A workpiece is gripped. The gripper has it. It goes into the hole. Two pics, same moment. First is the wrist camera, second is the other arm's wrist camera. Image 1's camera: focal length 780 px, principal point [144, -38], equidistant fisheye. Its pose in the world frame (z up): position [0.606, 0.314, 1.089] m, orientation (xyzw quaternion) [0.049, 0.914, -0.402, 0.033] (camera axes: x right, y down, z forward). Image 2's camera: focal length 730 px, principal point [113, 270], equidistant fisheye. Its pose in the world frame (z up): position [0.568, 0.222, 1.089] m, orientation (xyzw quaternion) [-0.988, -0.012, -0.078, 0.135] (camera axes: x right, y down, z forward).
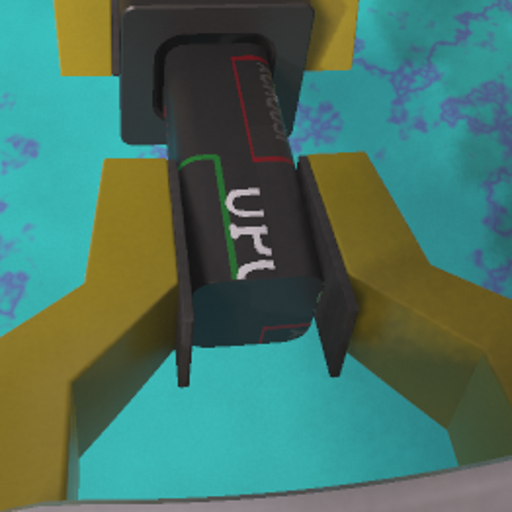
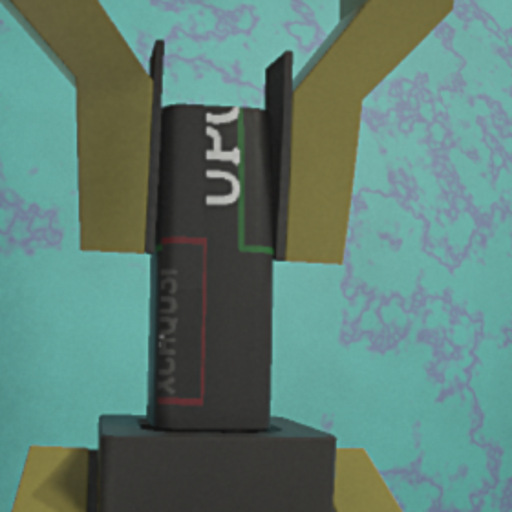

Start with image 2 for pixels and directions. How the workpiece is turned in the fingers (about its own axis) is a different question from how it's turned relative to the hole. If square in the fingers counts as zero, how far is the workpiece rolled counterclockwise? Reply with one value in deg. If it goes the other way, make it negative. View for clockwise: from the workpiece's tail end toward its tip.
-0.1
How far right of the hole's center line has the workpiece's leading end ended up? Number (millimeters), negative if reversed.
0.0
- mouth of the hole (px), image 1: [213, 80]
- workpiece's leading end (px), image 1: [213, 82]
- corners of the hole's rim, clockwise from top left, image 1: [159, 38], [275, 35], [262, 119], [156, 122]
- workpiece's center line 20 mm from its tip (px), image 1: [228, 167]
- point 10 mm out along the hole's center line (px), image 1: [220, 120]
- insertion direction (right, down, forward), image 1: [-0.05, -0.54, 0.84]
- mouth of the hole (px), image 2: [205, 425]
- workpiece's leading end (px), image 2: [205, 423]
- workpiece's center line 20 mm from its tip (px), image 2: [208, 292]
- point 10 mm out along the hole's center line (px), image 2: [207, 359]
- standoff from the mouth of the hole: 0.2 mm
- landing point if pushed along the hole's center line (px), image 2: [205, 425]
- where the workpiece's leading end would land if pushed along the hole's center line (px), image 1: [213, 81]
